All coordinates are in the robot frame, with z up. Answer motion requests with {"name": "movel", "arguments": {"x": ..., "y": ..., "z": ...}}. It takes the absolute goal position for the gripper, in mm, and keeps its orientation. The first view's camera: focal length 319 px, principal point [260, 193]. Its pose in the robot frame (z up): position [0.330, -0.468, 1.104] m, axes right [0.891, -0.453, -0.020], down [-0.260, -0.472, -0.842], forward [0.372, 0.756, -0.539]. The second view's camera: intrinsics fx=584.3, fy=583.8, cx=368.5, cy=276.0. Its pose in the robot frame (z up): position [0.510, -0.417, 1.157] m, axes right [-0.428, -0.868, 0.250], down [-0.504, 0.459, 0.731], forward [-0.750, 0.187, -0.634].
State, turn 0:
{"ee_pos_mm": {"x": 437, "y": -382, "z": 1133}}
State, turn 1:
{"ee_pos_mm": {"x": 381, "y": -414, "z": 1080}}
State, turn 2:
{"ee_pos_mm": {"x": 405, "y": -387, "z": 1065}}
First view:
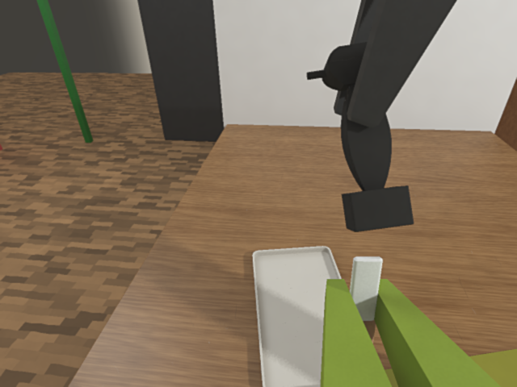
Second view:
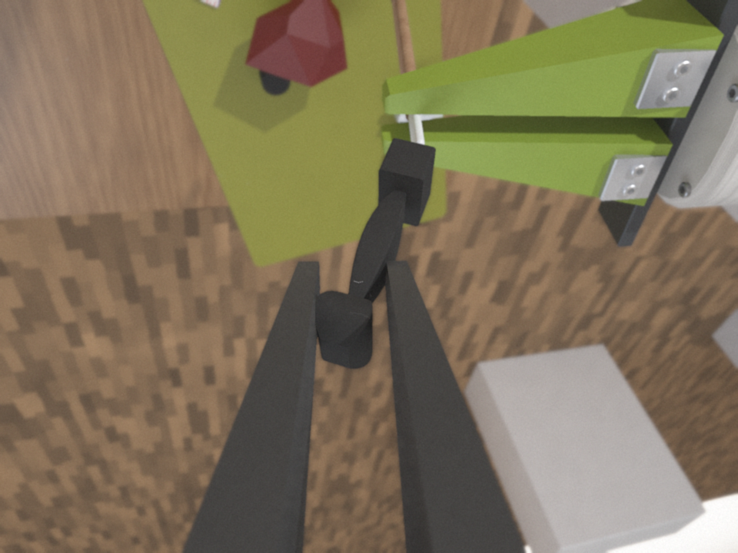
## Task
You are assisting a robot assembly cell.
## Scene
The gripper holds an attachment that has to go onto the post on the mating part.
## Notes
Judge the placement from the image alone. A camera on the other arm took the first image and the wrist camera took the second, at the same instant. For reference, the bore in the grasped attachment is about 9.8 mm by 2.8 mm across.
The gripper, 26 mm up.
{"name": "movel", "arguments": {"x": 405, "y": -387, "z": 1091}}
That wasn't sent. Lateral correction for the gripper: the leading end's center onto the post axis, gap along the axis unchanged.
{"name": "movel", "arguments": {"x": 401, "y": -388, "z": 1066}}
